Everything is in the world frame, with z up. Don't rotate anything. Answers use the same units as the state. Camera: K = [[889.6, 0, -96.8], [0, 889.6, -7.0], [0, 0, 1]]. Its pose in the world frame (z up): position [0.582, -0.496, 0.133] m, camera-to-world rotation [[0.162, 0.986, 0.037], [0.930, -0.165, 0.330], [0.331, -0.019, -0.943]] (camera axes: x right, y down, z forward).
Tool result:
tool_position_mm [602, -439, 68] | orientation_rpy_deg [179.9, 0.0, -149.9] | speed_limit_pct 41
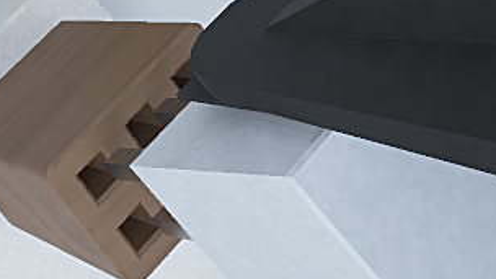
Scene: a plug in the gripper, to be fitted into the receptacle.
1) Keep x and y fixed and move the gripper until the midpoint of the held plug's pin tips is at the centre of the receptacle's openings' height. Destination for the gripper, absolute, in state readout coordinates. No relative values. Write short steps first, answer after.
Now at [602, -439, 68]
Move by [0, 0, -3]
x: 602 + 0 = 602
y: -439 + 0 = -439
z: 68 - 3 = 65
Final answer: [602, -439, 65]

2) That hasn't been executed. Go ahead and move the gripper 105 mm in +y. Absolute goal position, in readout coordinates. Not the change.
[602, -334, 68]
